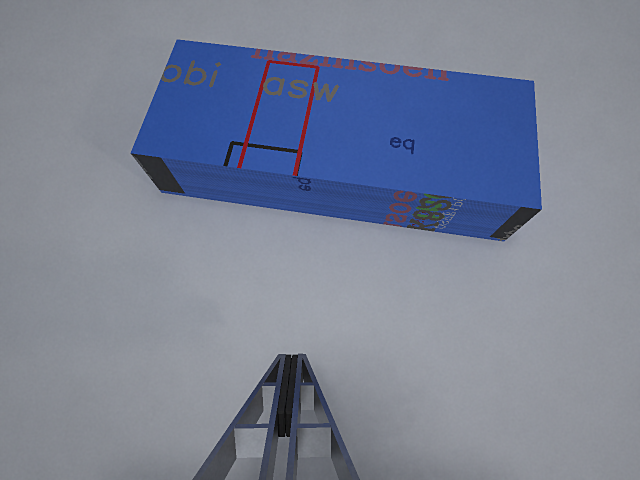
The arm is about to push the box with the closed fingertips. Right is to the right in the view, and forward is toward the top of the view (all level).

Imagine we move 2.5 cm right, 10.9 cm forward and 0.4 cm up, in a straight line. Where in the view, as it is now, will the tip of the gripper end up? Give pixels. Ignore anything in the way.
[355, 103]

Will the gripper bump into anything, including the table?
Yes
